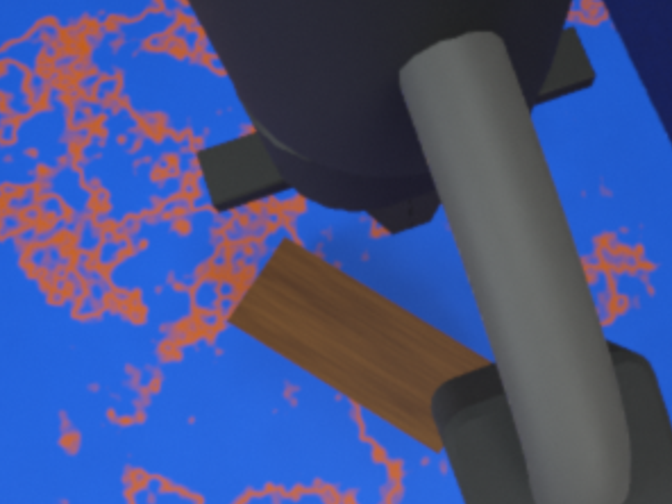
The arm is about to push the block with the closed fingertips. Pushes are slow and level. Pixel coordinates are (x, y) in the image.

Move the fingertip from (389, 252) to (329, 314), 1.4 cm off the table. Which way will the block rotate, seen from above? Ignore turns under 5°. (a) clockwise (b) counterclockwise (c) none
b
